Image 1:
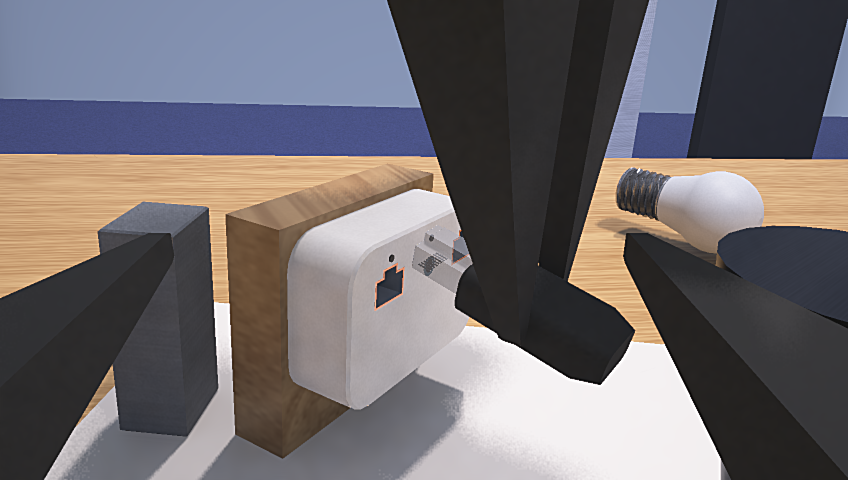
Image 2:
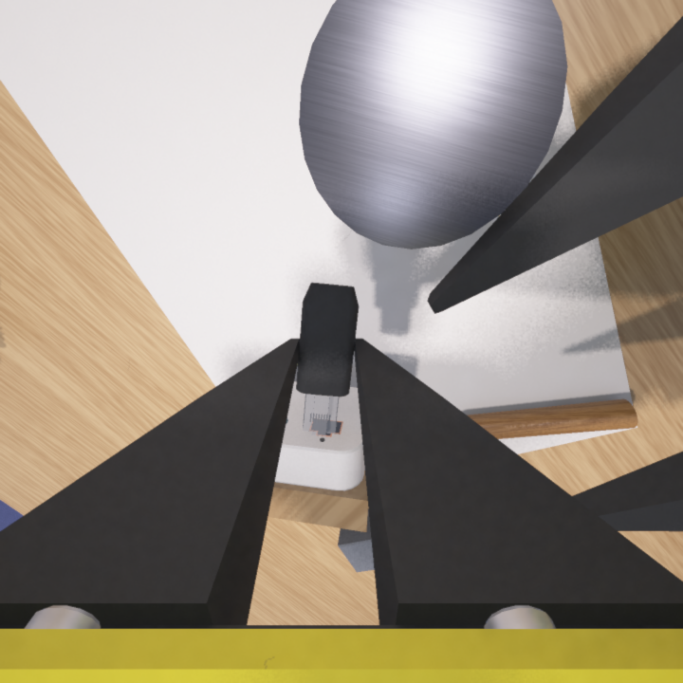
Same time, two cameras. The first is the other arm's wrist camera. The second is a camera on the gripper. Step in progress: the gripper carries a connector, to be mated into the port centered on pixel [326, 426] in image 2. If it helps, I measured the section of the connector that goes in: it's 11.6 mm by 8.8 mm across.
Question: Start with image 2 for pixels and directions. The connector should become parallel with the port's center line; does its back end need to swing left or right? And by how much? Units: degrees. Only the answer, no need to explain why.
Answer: Left, 6 degrees

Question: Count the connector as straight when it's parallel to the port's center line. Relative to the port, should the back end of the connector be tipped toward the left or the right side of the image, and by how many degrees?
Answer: Toward the left side, 6 degrees

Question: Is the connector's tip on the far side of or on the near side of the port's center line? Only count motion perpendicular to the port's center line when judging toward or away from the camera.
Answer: Near side

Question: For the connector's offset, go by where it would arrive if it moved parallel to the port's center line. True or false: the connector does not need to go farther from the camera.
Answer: False

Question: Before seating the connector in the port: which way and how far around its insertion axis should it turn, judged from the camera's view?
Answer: clockwise 9°

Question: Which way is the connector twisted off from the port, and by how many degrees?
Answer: Counterclockwise, 9°

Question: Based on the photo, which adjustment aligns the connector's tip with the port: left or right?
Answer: Right

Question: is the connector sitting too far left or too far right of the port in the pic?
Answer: too far left

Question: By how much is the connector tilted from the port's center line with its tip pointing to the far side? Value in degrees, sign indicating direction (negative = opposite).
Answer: -12

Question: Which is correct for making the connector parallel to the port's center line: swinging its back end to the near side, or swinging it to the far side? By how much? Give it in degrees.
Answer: Near side, 12 degrees
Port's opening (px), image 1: (389, 288)
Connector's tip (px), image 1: (427, 246)
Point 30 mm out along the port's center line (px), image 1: (493, 321)
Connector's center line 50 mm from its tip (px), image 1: (611, 353)
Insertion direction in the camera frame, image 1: [-0.84, -0.23, 0.49]
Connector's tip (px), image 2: (319, 428)
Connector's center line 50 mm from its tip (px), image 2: (332, 289)
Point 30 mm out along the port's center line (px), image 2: (325, 362)
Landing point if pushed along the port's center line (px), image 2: (319, 451)
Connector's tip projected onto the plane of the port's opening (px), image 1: (391, 236)

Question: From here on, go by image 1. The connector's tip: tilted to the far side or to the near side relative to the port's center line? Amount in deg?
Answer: Near side, 3 degrees

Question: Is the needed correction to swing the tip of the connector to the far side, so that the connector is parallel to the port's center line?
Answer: Yes

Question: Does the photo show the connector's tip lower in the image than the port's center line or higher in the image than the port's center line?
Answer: Higher

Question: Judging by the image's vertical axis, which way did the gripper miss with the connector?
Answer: Up
